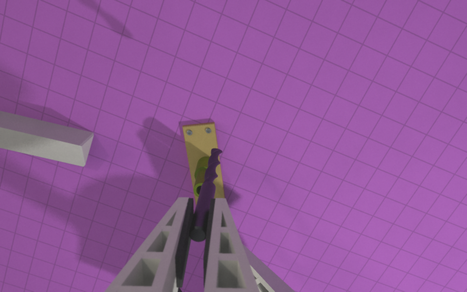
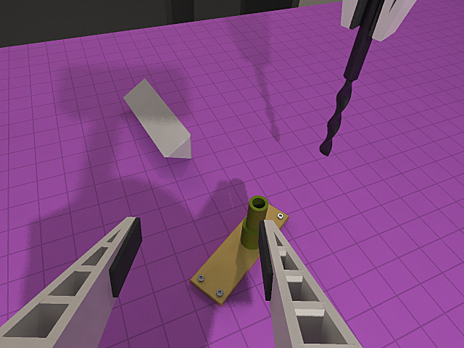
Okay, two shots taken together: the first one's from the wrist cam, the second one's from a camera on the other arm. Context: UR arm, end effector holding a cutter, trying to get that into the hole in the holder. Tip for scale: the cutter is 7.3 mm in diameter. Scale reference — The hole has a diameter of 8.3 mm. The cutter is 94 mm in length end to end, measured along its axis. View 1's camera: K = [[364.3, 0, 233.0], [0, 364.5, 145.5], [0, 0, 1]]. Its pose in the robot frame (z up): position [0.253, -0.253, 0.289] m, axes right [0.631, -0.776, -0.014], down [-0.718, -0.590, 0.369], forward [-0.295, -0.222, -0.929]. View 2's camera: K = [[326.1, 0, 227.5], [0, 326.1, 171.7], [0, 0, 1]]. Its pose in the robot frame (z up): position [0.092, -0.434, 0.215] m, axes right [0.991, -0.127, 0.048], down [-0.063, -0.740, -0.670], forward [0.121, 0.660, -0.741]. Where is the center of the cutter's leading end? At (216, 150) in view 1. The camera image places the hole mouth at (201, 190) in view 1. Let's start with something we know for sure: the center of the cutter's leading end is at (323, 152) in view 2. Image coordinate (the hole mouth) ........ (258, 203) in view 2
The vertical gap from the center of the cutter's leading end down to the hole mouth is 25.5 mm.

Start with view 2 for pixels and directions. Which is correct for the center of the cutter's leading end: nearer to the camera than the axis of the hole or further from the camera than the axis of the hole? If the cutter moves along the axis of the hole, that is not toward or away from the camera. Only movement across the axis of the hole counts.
further
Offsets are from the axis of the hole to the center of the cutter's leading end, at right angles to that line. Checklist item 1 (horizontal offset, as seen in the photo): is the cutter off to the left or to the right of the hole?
Right
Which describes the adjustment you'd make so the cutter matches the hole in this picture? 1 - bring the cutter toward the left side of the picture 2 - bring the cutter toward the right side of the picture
1
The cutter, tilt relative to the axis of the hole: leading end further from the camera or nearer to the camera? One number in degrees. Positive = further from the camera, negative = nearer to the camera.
-2
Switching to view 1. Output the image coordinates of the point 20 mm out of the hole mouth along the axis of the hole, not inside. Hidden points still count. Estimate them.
(198, 204)
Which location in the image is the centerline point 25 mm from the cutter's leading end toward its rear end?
(213, 166)
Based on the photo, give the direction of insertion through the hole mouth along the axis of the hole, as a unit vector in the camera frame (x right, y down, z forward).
[0.01, -0.37, 0.93]
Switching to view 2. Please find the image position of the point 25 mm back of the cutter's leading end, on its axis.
(335, 120)
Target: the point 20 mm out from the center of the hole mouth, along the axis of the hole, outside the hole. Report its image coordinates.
(262, 182)
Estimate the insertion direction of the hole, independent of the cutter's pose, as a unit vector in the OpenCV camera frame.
[-0.05, 0.67, 0.74]
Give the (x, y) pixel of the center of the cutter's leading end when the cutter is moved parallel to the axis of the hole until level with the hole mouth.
(313, 179)
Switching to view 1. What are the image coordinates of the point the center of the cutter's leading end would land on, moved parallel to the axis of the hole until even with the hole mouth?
(218, 136)
